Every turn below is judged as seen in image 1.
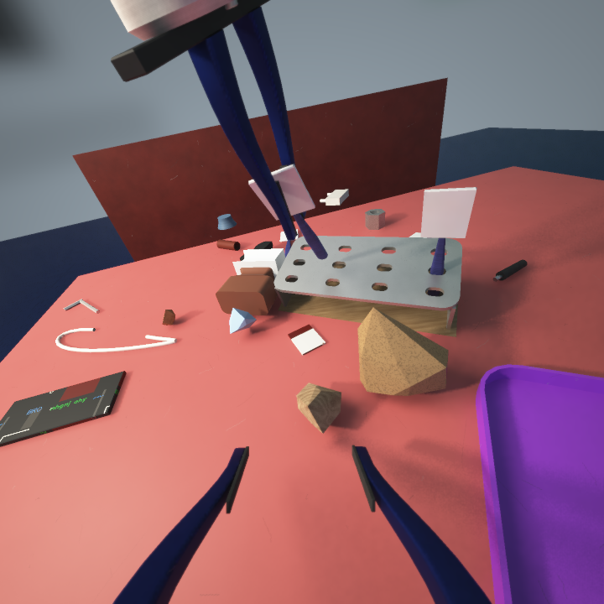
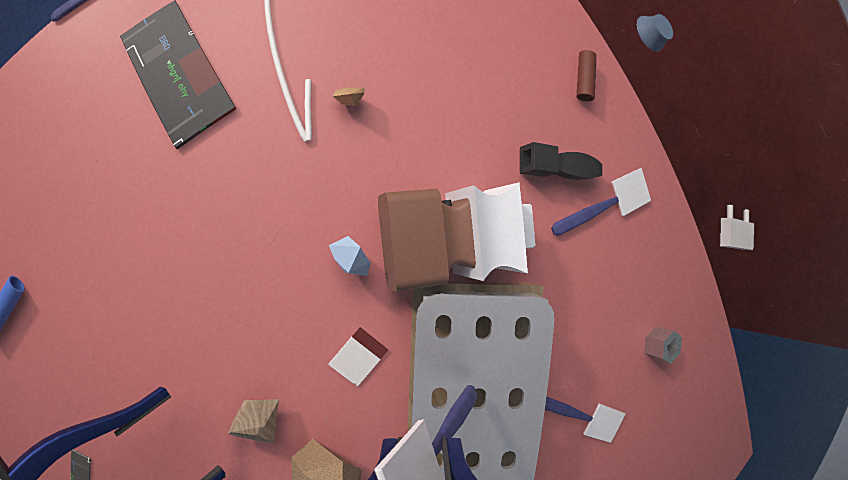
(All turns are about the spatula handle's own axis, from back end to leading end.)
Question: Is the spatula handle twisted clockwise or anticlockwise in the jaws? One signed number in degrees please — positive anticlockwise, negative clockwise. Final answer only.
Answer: 16
